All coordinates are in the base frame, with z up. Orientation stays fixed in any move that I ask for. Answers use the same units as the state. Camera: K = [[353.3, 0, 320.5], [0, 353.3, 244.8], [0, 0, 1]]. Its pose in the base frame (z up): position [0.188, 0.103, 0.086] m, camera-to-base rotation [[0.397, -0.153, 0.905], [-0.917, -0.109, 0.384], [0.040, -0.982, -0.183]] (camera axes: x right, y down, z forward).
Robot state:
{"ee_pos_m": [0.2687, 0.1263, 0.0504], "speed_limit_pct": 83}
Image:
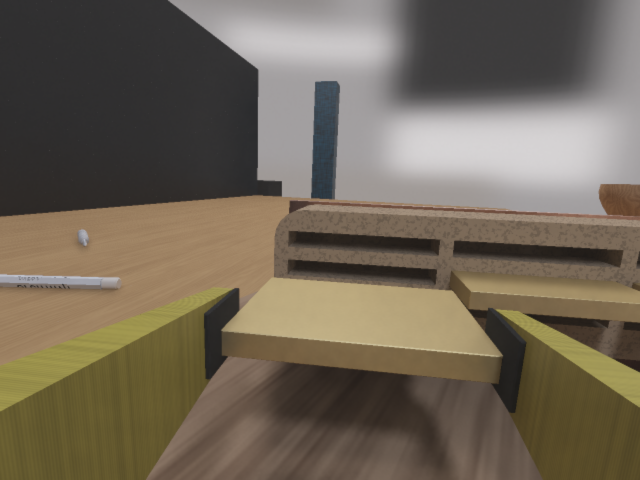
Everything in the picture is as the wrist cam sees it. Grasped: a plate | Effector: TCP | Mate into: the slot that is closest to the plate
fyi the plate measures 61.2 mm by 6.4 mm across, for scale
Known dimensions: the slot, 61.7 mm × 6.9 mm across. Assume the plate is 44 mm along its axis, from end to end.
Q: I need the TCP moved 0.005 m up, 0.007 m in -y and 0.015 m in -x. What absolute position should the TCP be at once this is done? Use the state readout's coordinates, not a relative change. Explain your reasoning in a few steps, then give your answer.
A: Now at [0.2687, 0.1263, 0.0504]
Move by [-0.0150, -0.0070, 0.0050]
x: 0.2687 - 0.0150 = 0.2537
y: 0.1263 - 0.0070 = 0.1193
z: 0.0504 + 0.0050 = 0.0554
Answer: [0.2537, 0.1193, 0.0554]
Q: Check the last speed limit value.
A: 83%
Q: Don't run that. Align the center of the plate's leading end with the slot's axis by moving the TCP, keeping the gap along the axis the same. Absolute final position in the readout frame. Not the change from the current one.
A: [0.2687, 0.1263, 0.0506]
